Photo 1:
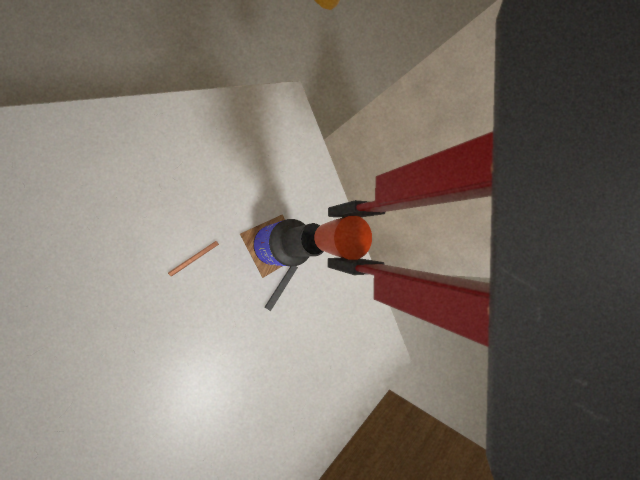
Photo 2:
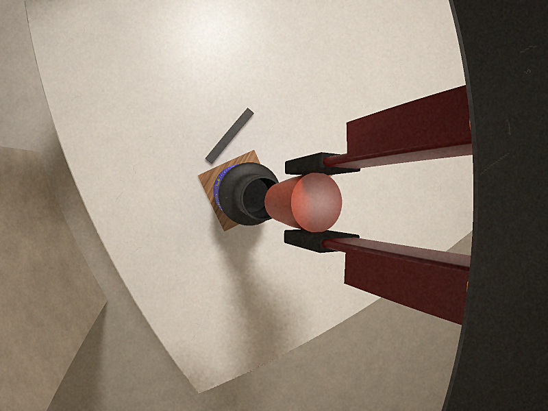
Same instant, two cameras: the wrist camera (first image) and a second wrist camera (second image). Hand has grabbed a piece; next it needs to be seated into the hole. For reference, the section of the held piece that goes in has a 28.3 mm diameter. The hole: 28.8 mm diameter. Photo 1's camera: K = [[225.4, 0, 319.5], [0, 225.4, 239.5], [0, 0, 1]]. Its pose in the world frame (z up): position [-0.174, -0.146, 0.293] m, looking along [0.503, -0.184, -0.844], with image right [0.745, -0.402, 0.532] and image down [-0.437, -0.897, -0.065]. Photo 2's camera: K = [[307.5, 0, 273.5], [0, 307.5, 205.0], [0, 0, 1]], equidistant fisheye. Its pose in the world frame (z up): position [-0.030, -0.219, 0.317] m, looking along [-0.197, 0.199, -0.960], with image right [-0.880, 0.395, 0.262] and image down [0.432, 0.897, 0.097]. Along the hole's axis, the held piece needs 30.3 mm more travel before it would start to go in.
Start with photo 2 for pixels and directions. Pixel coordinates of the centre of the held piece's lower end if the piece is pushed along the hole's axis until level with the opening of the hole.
(270, 198)
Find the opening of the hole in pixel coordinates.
(263, 198)
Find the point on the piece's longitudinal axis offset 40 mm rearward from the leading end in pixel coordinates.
(316, 202)
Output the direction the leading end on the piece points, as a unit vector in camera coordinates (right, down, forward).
[-0.40, -0.02, 0.92]
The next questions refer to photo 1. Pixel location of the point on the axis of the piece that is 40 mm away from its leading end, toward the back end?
(353, 237)
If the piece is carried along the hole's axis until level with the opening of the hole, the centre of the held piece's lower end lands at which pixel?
(309, 239)
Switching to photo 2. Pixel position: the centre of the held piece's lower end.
(282, 202)
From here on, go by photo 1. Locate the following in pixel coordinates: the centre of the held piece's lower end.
(327, 237)
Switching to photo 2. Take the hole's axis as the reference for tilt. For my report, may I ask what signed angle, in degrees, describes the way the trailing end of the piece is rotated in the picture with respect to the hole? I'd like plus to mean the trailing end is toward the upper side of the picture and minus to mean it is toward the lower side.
+4°
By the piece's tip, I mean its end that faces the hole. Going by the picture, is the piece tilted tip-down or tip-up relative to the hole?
tip-down
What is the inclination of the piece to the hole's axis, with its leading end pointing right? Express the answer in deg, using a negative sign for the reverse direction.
-9
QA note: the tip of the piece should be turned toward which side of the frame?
Right
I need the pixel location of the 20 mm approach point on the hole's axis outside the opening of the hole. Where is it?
(270, 200)
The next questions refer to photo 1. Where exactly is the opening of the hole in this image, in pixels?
(314, 239)
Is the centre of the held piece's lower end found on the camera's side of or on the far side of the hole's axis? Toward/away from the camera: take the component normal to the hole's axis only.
Camera's side
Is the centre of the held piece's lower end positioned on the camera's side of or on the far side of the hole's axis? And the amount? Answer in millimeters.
Camera's side, 5 mm
